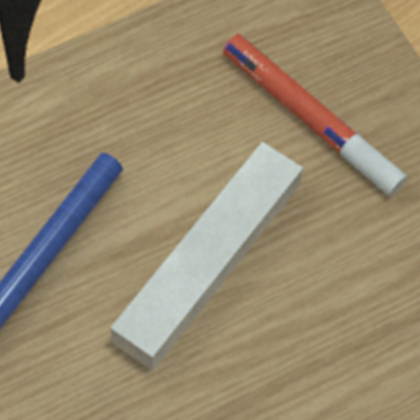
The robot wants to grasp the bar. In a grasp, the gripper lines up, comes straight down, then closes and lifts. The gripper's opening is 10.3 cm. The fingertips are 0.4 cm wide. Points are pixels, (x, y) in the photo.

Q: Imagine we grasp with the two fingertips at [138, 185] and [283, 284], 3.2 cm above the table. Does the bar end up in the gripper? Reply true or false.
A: false
